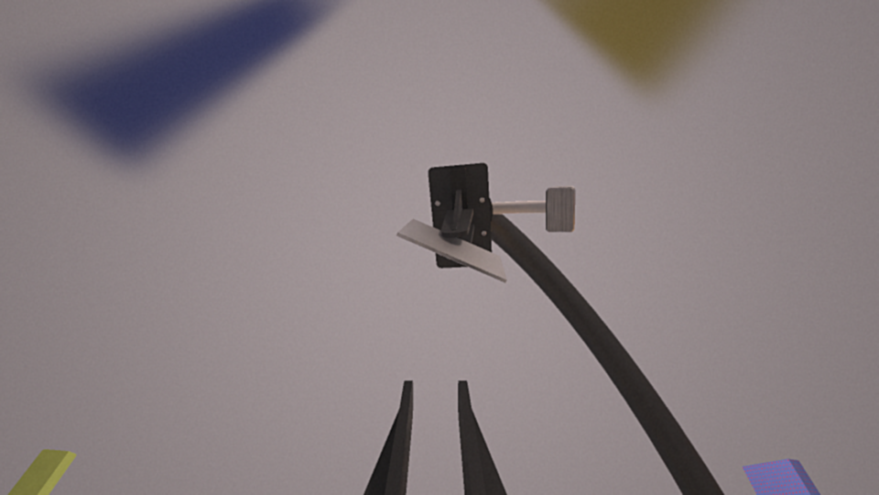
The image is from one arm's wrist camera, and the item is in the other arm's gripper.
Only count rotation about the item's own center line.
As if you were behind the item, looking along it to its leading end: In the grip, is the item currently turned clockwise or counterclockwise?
Counterclockwise

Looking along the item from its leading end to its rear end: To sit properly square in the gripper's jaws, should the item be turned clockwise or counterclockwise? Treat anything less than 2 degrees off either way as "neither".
Counterclockwise

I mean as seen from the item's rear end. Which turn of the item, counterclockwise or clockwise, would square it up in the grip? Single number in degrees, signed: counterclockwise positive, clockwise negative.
-28

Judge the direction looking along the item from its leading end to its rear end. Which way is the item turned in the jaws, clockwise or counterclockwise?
Clockwise
